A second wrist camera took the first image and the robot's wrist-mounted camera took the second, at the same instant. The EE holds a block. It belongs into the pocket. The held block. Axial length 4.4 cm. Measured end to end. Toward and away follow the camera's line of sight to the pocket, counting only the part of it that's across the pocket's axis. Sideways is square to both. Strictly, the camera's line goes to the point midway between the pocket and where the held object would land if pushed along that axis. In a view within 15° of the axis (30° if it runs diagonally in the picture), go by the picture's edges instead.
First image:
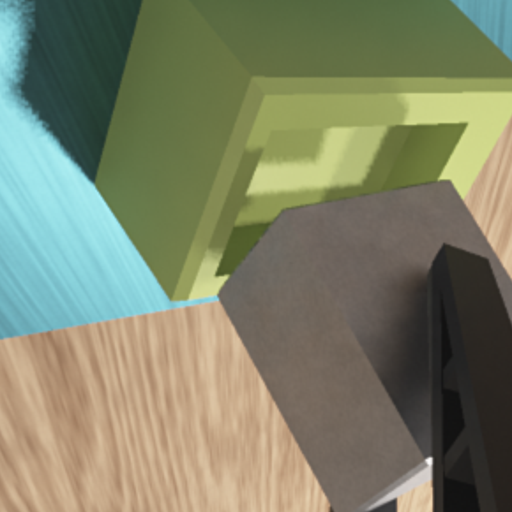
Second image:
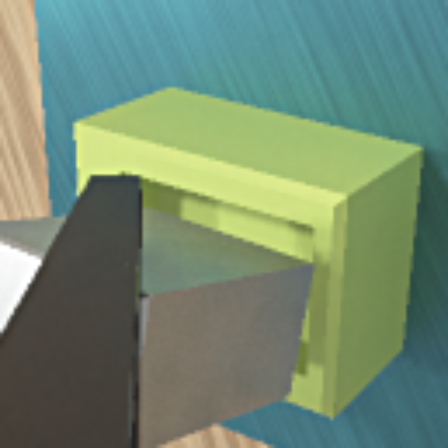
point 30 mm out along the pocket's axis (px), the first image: (442, 315)
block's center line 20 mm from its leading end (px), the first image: (392, 331)
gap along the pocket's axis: 7.8 mm
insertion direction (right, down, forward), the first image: [-0.57, -0.71, 0.40]
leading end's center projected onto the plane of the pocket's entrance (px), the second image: (245, 282)
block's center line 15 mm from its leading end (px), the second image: (168, 310)
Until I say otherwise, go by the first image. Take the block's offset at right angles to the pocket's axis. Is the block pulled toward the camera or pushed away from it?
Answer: pulled
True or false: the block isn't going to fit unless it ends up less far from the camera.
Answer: False
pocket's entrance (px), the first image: (345, 197)
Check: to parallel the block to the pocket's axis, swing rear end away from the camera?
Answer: no
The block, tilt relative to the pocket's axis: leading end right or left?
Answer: right
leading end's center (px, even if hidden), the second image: (221, 298)
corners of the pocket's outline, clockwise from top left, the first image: (271, 130), (469, 122), (401, 247), (213, 277)
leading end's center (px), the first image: (334, 231)
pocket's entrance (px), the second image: (212, 273)
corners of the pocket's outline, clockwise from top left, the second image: (119, 170), (314, 226), (306, 377), (125, 312)
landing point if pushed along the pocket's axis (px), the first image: (310, 201)
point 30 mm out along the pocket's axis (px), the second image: (109, 338)
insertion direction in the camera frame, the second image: [0.49, -0.37, 0.79]
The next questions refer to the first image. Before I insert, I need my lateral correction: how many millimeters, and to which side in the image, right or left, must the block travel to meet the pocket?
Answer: 5.3 mm, right
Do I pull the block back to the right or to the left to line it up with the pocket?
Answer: right
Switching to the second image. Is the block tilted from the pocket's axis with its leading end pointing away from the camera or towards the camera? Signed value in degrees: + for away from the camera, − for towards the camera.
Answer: +7.0
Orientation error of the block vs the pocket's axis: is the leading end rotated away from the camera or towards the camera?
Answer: away
